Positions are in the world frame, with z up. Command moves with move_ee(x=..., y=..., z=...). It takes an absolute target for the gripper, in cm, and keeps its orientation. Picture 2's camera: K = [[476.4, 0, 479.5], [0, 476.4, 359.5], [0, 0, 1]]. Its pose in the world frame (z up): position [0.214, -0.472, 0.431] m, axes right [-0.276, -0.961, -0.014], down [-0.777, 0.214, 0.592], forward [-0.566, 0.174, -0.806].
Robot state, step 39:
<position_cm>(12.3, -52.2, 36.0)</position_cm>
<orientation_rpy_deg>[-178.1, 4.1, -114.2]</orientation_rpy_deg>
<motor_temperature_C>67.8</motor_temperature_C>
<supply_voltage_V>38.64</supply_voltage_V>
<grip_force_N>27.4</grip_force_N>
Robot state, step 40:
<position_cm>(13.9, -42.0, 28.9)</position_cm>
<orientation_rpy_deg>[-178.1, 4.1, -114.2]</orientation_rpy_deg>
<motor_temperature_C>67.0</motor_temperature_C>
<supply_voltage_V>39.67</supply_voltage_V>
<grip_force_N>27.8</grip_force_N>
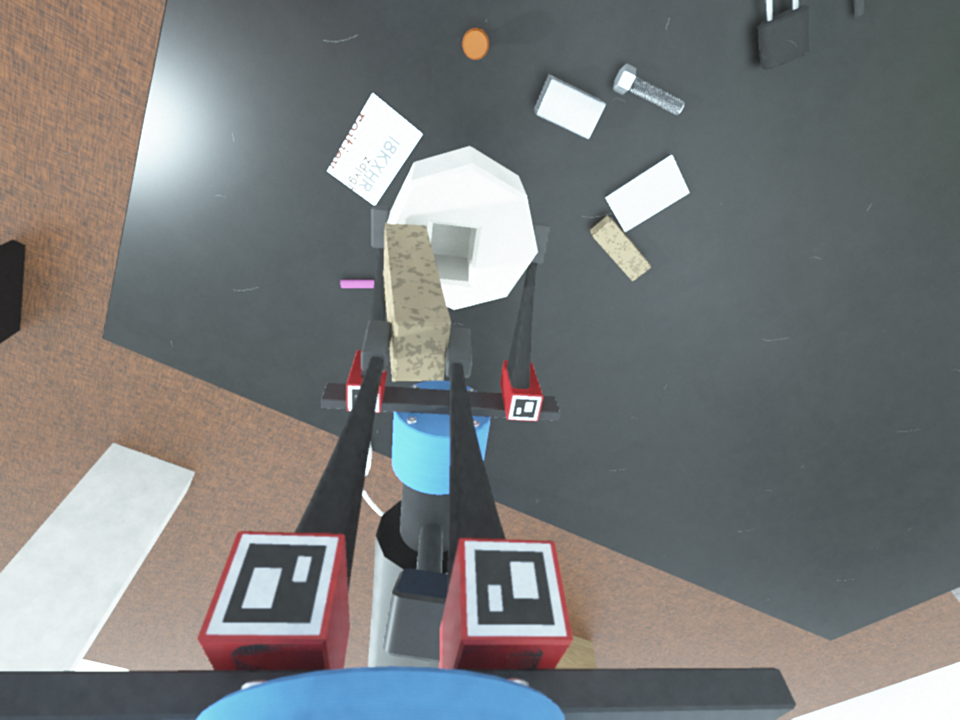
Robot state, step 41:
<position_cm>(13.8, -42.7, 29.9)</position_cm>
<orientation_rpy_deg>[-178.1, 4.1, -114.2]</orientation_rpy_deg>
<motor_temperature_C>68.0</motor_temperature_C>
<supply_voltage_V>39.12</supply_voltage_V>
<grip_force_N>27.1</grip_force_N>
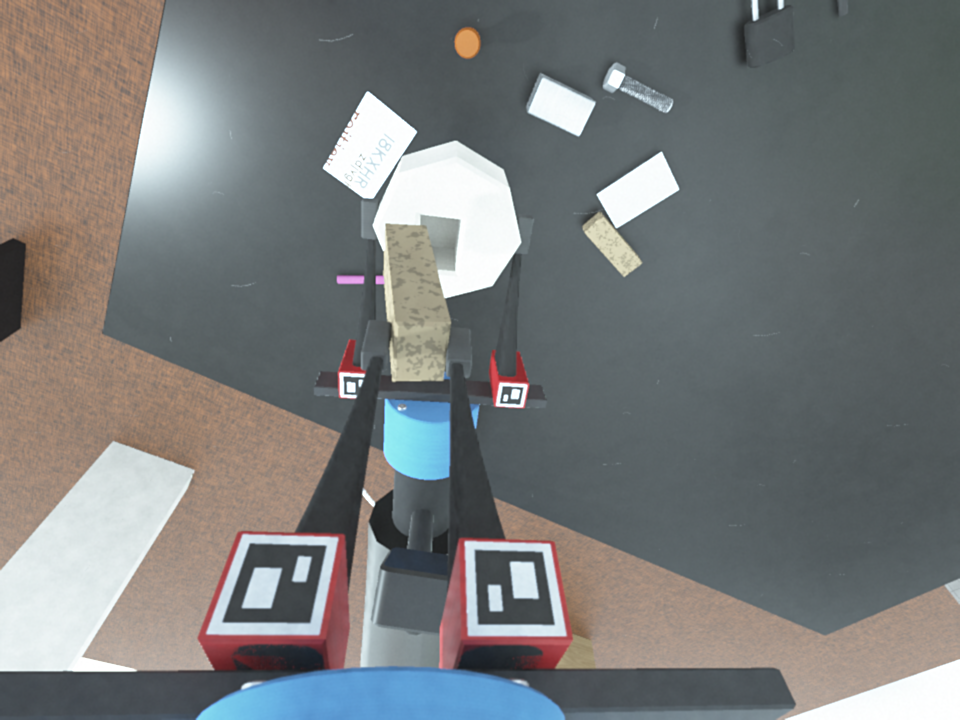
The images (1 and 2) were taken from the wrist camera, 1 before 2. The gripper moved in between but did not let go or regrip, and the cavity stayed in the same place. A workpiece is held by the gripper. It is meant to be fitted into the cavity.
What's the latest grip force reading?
27.1 N
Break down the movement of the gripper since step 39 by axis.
(1.5, 9.5, -6.1)
